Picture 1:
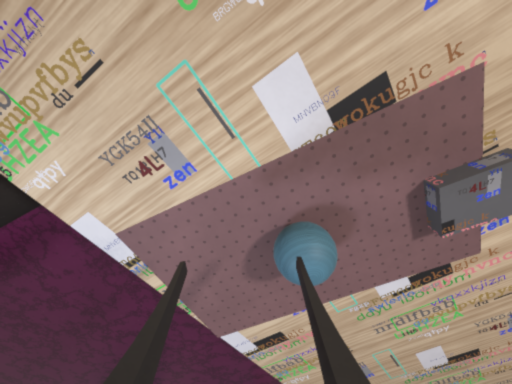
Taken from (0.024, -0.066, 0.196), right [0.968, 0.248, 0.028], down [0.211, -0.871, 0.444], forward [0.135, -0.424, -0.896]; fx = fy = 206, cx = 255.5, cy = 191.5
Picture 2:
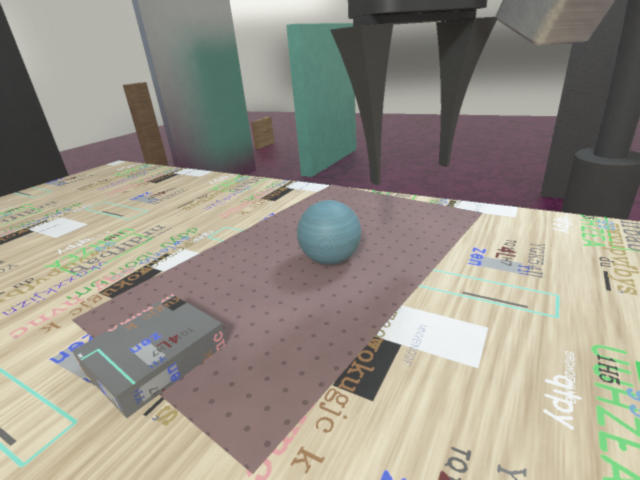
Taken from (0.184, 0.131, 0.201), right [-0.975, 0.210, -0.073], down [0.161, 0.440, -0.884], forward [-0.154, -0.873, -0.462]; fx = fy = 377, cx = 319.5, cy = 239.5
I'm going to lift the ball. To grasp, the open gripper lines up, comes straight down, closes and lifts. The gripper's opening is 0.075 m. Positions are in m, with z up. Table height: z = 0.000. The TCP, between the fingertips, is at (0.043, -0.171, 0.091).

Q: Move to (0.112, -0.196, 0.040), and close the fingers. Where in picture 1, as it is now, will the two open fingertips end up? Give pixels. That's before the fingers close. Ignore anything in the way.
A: (267, 255) and (341, 252)

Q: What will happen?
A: It's held firmly, and lifts cleanly.
